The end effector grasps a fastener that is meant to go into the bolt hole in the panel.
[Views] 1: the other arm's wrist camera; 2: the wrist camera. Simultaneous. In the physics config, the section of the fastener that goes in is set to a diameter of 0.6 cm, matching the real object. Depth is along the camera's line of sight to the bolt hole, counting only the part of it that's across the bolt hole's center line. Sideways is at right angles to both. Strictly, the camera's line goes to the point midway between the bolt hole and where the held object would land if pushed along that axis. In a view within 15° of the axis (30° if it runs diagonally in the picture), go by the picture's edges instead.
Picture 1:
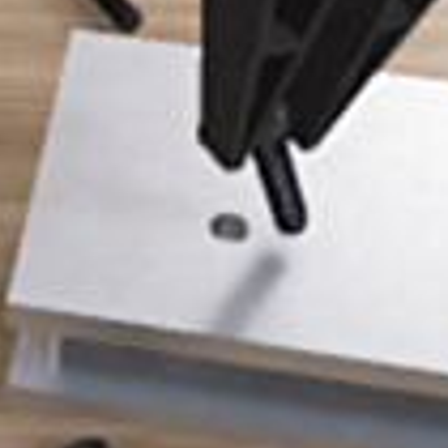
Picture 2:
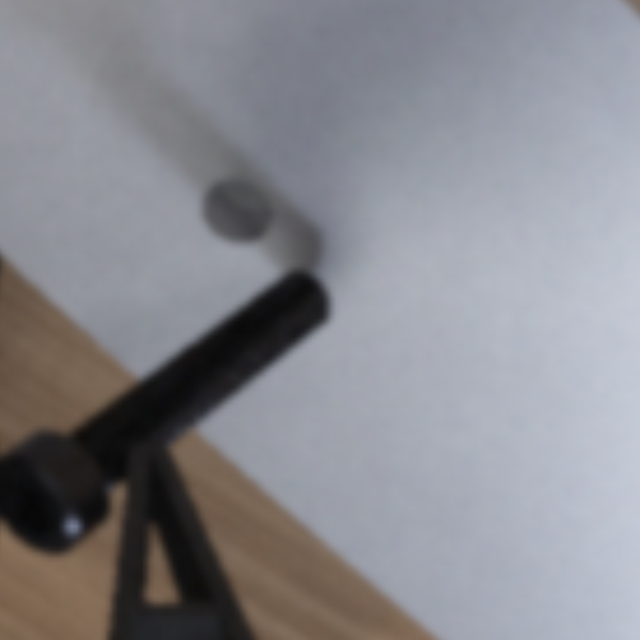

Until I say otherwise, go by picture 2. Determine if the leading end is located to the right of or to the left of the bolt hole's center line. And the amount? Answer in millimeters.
Right, 9.2 mm
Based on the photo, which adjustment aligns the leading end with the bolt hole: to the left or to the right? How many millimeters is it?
Left, 9.2 mm
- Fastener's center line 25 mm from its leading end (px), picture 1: (268, 147)
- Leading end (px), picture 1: (292, 221)
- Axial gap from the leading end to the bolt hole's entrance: 3.5 mm
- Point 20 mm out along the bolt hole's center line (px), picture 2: (177, 323)
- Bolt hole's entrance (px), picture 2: (236, 211)
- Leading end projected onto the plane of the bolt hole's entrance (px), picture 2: (315, 278)
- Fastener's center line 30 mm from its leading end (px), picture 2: (97, 456)
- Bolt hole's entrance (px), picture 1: (229, 228)
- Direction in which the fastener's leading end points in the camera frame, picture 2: [0.51, -0.32, 0.80]
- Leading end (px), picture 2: (307, 297)
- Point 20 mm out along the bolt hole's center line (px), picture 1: (246, 144)
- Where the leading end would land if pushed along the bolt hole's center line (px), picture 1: (288, 234)
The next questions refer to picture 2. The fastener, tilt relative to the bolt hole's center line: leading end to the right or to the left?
Right
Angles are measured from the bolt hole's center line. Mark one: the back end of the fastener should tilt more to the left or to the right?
right
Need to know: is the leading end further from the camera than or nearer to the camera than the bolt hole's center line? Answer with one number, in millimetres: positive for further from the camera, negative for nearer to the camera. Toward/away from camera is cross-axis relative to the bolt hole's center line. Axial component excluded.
2.8
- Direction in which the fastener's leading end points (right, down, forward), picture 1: [0.27, 0.39, 0.88]
